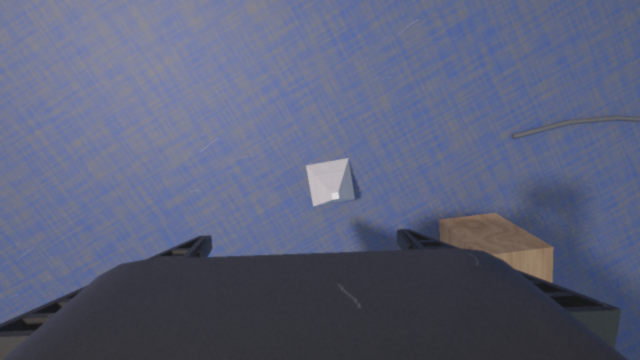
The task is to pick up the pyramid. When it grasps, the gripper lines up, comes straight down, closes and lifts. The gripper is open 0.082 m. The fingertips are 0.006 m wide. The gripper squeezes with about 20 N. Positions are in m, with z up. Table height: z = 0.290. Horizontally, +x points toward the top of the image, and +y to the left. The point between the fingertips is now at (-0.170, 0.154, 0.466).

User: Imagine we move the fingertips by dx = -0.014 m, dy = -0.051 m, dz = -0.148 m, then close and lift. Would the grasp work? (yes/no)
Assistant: yes

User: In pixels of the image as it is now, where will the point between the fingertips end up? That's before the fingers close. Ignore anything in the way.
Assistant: (364, 189)
